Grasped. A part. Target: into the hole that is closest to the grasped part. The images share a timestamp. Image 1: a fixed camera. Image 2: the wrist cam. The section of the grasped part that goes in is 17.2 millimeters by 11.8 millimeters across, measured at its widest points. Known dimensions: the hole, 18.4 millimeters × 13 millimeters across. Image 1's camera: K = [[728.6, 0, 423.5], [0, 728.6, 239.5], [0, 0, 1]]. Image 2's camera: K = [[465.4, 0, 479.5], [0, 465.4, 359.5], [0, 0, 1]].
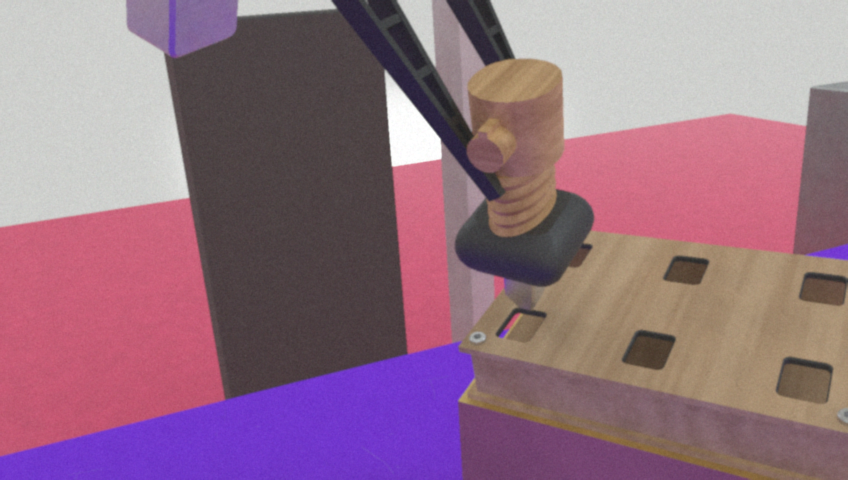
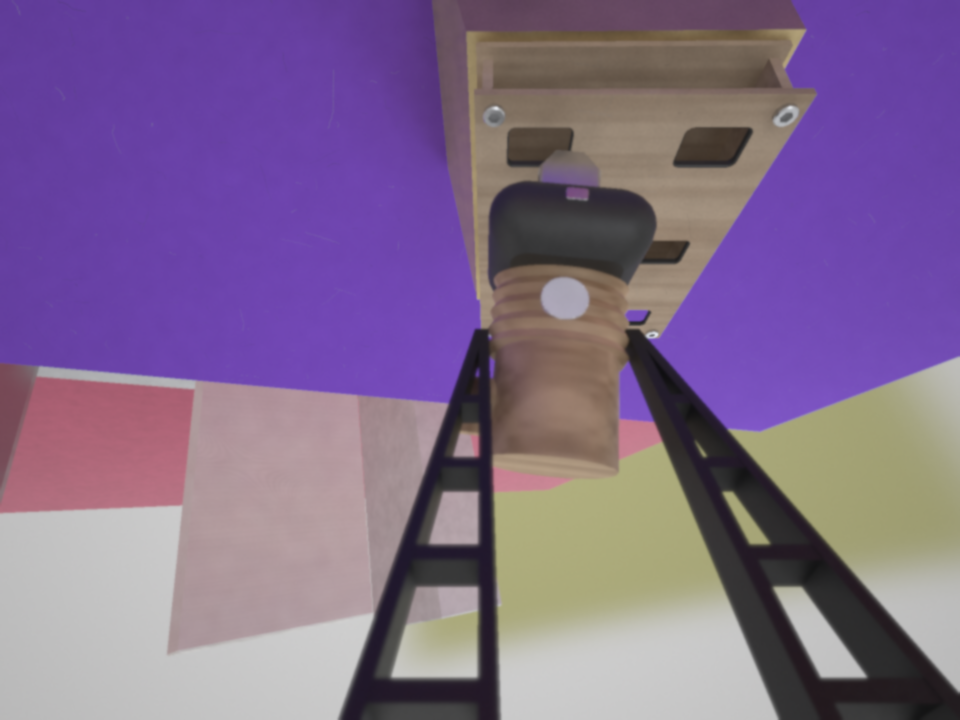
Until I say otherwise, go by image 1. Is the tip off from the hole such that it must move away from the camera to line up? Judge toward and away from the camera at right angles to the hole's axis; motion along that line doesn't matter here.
no
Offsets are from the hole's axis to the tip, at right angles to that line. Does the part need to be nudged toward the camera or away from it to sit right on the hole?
Toward it
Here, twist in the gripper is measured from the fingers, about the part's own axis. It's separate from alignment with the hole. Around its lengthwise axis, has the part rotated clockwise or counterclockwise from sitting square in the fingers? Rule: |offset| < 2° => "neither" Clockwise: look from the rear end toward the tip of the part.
neither
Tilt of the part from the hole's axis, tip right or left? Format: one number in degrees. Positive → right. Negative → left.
-2
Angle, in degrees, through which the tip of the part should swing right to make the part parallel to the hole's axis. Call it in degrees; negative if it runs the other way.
+2
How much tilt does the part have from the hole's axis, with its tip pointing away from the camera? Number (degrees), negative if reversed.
+8
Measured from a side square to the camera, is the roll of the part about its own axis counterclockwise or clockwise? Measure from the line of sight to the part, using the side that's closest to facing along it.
clockwise
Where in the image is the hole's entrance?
(521, 324)
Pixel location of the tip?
(529, 301)
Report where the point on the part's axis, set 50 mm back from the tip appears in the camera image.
(522, 191)
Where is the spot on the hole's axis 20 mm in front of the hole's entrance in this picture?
(515, 279)
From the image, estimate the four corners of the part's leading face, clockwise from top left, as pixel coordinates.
(526, 292), (541, 296), (532, 310), (517, 306)
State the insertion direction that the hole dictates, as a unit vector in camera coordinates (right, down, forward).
[0.17, 0.86, 0.48]
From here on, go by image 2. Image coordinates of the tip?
(568, 158)
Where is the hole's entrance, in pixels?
(539, 148)
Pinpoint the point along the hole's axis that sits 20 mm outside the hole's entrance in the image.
(541, 196)
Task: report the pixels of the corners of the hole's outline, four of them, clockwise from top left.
(509, 129), (573, 128), (566, 166), (507, 166)
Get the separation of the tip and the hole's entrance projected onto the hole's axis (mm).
4.5 mm
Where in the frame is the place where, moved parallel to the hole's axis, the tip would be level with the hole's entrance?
(567, 148)
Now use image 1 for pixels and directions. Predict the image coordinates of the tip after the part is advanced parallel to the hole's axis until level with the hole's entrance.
(530, 311)
